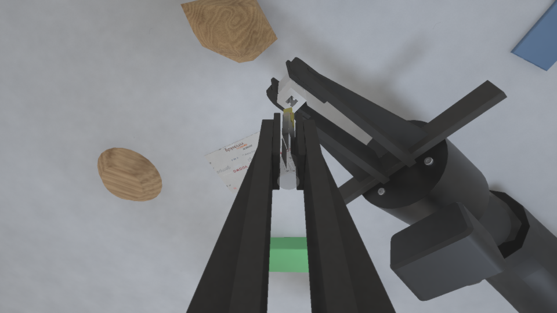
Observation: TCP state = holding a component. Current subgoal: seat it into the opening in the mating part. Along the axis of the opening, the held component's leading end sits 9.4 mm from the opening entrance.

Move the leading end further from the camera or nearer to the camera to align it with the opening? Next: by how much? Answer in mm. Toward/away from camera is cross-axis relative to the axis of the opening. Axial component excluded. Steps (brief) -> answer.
Leading end at (288, 111), opening at (291, 101)
Gap along the axis ≈ 9.4 mm
Pushed straight in, it lands at (288, 101)
Its miss has a component of 0.0 px further from the camera
Scale that way ≈ 2.07 px/mm
Offset = 0.0 / 2.07 = 0.0 mm
=> 0.0 mm
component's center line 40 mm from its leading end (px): (288, 175)
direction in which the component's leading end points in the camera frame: [0.03, -0.61, 0.79]
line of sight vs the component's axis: 28°
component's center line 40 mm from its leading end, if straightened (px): (288, 175)
